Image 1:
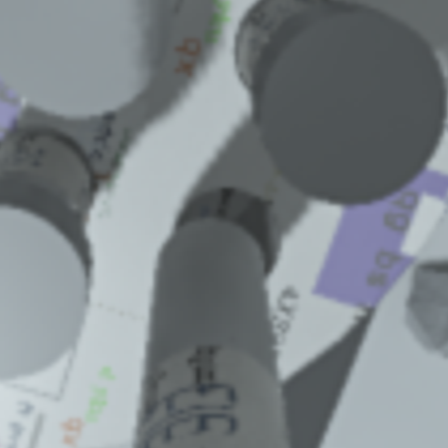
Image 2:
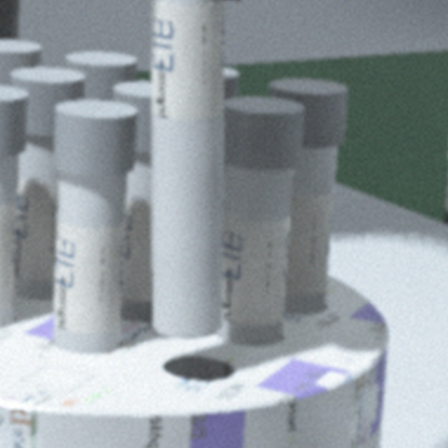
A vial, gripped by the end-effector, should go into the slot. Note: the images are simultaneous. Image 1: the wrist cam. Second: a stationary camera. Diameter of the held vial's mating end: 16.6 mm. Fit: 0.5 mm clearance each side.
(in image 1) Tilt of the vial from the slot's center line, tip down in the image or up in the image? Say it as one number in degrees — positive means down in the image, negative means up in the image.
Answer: -2
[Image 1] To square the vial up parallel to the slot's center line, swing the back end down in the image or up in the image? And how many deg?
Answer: up, 2°
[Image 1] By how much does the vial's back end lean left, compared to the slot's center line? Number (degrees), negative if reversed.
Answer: 3
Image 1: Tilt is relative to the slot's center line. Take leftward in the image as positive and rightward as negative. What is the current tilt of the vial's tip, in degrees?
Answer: -3°
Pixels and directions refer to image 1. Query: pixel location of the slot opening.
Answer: (226, 244)
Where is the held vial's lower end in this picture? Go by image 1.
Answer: (209, 270)
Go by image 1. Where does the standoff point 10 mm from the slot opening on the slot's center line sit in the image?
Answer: (230, 260)
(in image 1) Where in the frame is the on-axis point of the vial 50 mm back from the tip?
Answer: (210, 402)
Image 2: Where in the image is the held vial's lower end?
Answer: (187, 328)
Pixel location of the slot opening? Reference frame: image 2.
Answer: (198, 368)
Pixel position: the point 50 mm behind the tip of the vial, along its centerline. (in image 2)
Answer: (187, 125)
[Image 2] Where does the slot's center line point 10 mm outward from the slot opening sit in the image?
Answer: (201, 329)
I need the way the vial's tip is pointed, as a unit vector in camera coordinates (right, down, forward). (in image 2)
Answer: [0.03, 0.97, 0.23]
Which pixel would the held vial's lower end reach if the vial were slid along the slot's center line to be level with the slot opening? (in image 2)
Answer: (185, 369)
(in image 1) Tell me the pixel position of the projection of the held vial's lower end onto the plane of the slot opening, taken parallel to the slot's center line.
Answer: (206, 253)
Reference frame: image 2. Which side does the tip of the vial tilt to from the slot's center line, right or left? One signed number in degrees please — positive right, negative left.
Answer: 3
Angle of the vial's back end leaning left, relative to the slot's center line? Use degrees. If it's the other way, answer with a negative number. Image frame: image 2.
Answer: 3
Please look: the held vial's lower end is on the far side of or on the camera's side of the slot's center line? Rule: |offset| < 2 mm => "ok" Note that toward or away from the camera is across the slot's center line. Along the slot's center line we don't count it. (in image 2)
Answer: ok
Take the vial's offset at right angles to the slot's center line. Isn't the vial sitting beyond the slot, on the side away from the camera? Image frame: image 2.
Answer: No
